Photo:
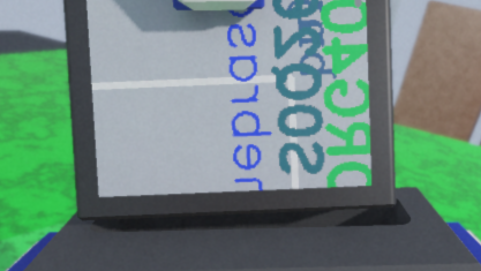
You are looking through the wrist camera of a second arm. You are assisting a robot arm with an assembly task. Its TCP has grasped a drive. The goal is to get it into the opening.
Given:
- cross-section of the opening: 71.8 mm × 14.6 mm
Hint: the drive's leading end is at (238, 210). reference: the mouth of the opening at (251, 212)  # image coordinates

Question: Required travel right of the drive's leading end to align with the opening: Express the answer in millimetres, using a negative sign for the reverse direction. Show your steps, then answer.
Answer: Leading end at (238, 210), opening at (251, 212)
Gap along the axis ≈ 2.4 mm
Pushed straight in, it lands at (238, 220)
Its miss has a component of 13.1 px left
Scale that way ≈ 4.36 px/mm
Offset = 13.1 / 4.36 = 3.0 mm
Final answer: 3.0
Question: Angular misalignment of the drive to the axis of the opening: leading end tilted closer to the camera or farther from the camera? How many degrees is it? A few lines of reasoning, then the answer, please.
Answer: If it were straight, the drive would be seen about 62° from end-on
It's seen about 82° from end-on
Its back end leans 82 - 62 = 20° farther from the camera, so its leading end points closer to the camera
Final answer: Closer, 20°
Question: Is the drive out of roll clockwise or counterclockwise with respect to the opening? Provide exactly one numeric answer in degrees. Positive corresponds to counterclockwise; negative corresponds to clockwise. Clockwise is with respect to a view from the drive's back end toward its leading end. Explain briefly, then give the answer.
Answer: Across its leading end, its midline runs from (90, 217) to (386, 204)
Matched to the opening, that would run from (90, 217) to (386, 204)
So it's rolled about 0°
Final answer: 0
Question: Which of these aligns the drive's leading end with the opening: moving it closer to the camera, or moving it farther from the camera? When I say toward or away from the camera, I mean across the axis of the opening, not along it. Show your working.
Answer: Leading end at (238, 210), opening at (251, 212)
Gap along the axis ≈ 2.4 mm
Pushed straight in, it lands at (238, 220)
Its miss has a component of 6.9 px closer to the camera
Scale that way ≈ 2.14 px/mm
Offset = 6.9 / 2.14 = 3.2 mm
Final answer: Farther
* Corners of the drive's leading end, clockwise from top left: (80, 220), (98, 213), (380, 201), (393, 207)
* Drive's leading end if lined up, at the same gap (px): (251, 203)
